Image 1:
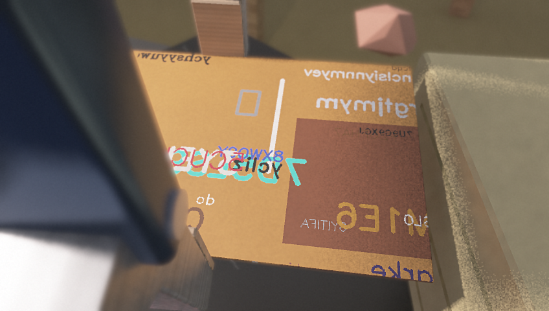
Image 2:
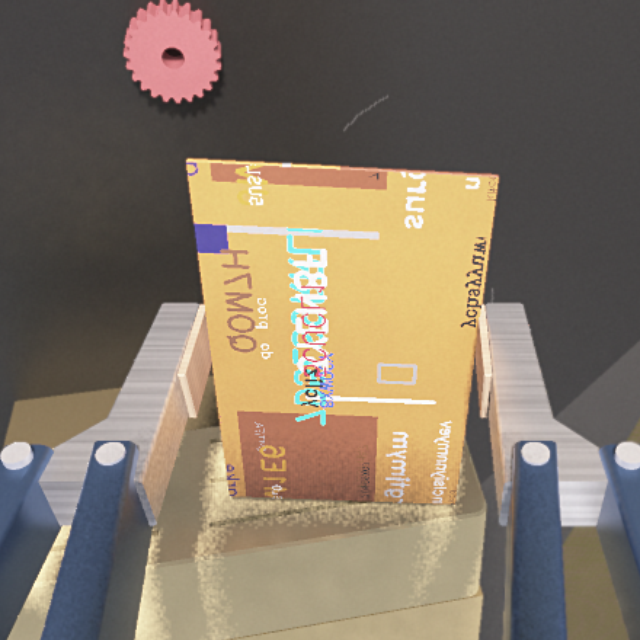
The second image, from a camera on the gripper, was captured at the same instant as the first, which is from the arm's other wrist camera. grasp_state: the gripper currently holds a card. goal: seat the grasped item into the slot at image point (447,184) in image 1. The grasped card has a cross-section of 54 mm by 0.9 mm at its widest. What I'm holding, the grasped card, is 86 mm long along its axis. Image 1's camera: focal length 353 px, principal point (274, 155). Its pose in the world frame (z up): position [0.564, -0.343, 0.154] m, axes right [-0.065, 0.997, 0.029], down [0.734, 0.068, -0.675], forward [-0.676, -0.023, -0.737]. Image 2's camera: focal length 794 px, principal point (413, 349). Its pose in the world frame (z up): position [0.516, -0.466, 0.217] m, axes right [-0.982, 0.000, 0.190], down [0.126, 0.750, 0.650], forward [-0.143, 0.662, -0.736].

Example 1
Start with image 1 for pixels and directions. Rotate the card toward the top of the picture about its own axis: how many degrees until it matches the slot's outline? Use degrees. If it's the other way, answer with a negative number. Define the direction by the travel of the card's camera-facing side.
11

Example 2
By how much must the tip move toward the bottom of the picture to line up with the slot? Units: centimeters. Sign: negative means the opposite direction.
0.58

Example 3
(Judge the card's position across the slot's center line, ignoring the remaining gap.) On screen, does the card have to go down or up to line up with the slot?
Down

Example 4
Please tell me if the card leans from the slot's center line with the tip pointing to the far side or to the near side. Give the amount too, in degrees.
5° to the near side

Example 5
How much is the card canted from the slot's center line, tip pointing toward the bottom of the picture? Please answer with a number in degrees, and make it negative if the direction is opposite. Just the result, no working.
1

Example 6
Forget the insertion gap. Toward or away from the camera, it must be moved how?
Toward the camera

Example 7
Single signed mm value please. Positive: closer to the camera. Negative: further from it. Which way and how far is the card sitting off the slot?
-0.9

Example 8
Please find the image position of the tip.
(420, 155)

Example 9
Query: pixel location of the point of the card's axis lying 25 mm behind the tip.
(306, 146)

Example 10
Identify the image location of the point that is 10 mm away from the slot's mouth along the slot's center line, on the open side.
(401, 181)

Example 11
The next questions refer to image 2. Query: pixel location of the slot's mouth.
(322, 507)

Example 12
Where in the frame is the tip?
(342, 499)

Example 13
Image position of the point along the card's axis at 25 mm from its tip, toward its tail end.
(343, 423)

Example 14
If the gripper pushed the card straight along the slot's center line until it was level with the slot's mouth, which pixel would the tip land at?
(344, 514)

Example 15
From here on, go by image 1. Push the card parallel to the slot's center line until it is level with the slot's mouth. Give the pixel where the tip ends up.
(447, 157)

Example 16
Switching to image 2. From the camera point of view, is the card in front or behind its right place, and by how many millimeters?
In front, 3.1 mm

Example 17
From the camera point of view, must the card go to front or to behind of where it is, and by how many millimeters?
To behind, 3.1 mm

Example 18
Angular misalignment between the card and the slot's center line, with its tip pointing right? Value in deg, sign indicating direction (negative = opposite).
-4
